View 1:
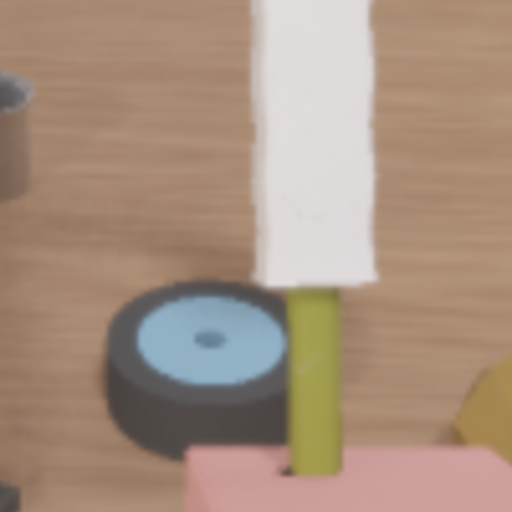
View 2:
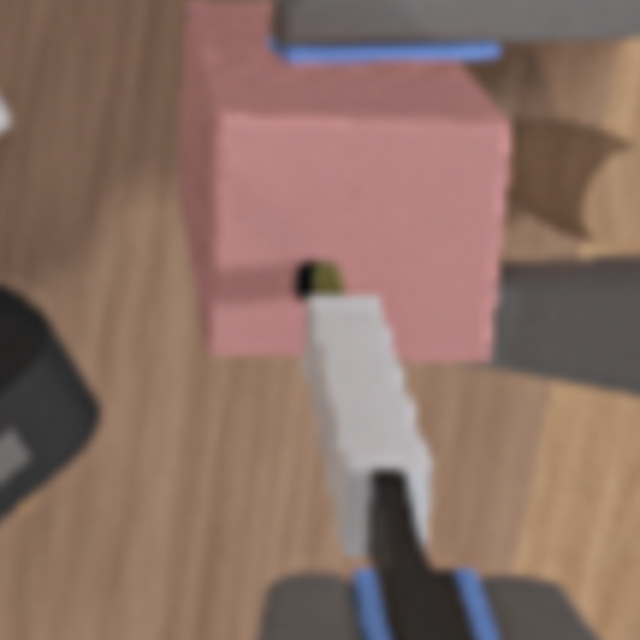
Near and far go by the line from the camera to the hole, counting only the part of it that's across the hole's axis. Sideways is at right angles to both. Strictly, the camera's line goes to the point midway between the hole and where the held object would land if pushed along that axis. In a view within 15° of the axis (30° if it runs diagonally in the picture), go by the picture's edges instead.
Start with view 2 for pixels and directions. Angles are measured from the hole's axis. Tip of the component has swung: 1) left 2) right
2

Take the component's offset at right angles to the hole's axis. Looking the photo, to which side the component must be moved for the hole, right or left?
Left
